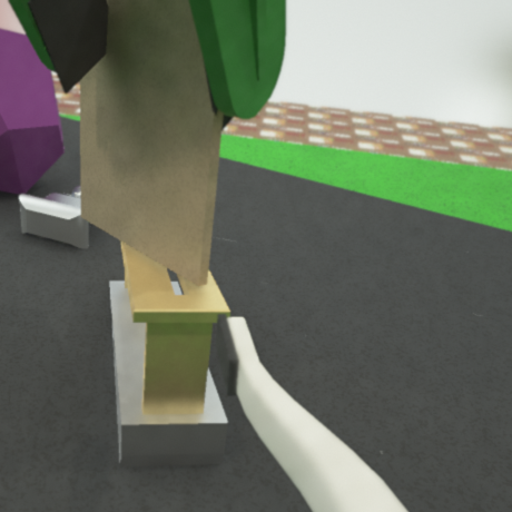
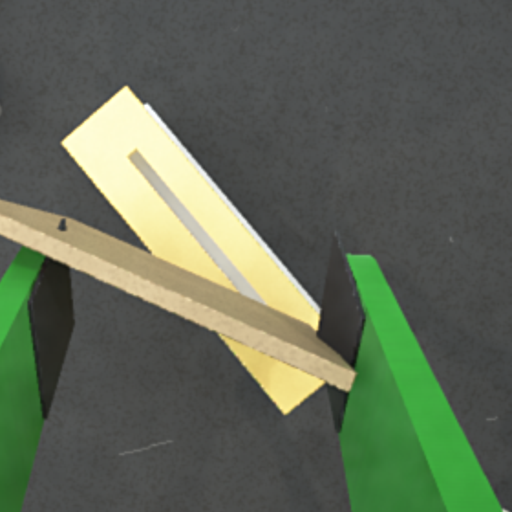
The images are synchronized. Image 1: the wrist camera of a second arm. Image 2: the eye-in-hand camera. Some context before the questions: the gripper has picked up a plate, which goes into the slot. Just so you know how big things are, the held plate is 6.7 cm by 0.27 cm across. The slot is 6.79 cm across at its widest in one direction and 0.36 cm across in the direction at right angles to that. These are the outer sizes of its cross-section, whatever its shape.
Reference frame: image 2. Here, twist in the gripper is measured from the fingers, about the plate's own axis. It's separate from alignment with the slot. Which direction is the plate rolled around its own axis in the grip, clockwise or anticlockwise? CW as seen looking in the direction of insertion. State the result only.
clockwise
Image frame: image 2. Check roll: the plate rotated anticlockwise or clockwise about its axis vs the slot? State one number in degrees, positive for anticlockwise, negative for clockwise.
26
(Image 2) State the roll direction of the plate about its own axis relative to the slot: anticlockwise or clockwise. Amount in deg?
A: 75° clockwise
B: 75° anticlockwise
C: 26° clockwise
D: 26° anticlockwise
D
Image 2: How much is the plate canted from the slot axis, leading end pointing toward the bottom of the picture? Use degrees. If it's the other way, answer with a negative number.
0
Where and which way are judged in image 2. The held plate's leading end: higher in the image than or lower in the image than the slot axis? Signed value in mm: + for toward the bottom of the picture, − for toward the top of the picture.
6.0
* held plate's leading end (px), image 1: x=135, y=246
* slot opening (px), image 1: x=166, y=249
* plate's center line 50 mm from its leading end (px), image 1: x=141, y=59
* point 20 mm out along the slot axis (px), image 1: x=170, y=181
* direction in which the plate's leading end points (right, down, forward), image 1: [-0.05, 0.89, 0.45]
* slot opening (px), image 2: x=214, y=252
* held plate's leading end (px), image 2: x=186, y=275
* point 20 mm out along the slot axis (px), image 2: x=208, y=249
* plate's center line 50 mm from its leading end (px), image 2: x=155, y=278
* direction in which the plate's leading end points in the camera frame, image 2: [0.11, 0.02, 0.99]
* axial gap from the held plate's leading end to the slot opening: 0.8 mm
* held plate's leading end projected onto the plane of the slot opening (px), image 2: x=186, y=275
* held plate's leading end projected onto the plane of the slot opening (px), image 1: x=135, y=249
